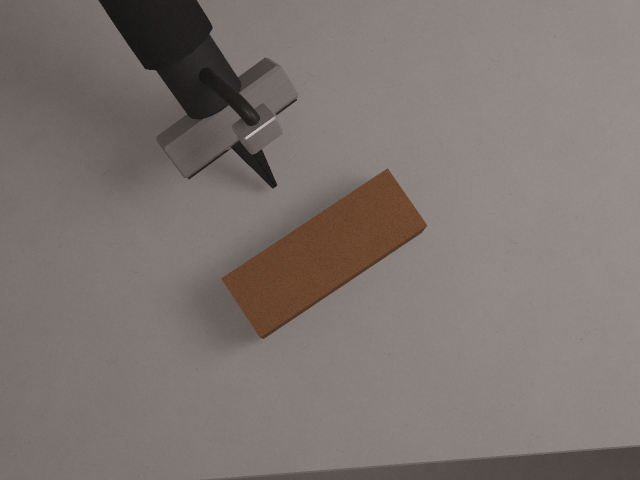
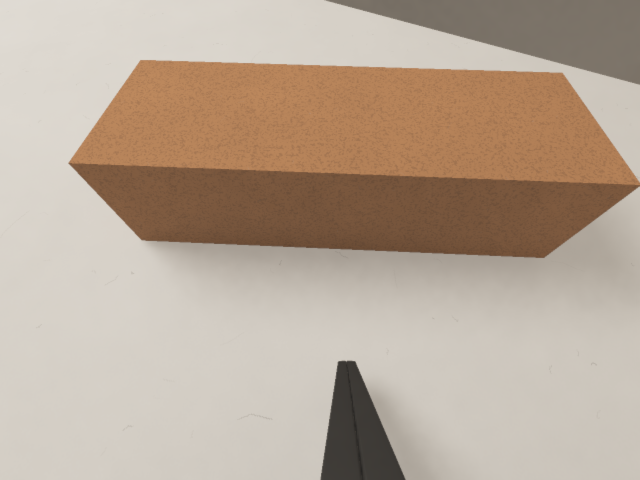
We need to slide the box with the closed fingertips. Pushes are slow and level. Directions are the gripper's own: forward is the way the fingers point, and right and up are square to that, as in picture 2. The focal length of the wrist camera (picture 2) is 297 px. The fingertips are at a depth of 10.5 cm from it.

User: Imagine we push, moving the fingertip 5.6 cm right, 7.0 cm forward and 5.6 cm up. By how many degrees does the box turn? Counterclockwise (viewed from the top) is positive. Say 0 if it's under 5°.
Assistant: 22

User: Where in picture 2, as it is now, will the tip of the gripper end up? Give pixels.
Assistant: (444, 179)

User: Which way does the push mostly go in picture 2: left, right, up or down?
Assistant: up
